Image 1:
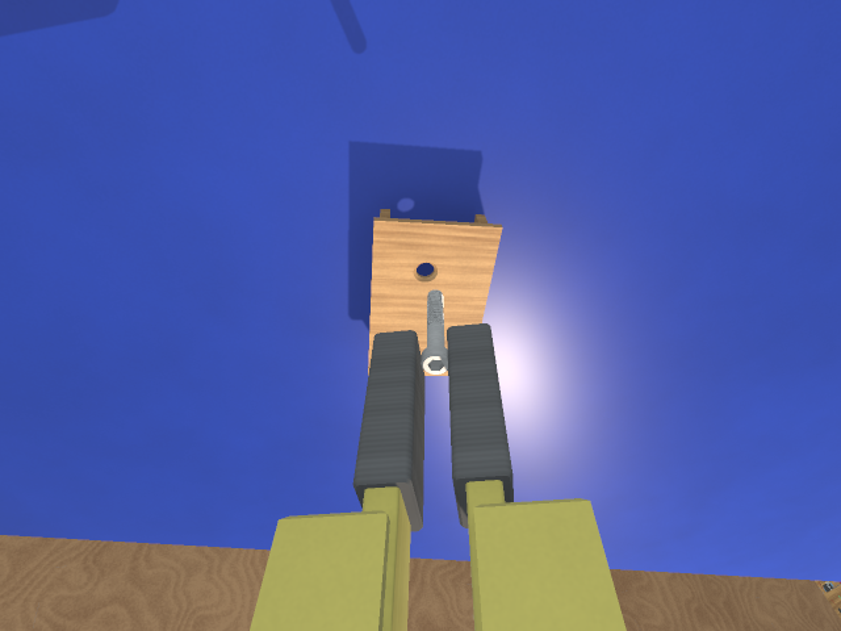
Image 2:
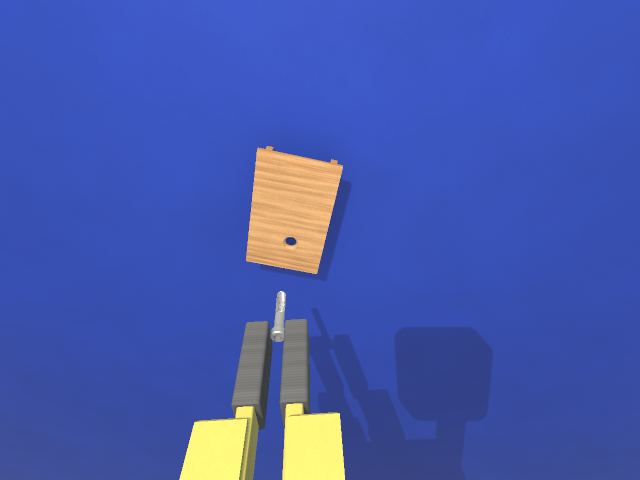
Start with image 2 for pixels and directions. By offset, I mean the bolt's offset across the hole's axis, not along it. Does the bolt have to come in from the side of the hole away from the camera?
Yes
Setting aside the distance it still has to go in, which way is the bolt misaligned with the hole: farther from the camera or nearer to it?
Farther
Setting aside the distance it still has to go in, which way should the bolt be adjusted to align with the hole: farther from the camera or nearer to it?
Nearer
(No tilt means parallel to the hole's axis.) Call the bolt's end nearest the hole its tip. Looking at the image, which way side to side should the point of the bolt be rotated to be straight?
Right
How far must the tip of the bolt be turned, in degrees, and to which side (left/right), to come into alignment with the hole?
5 degrees, right
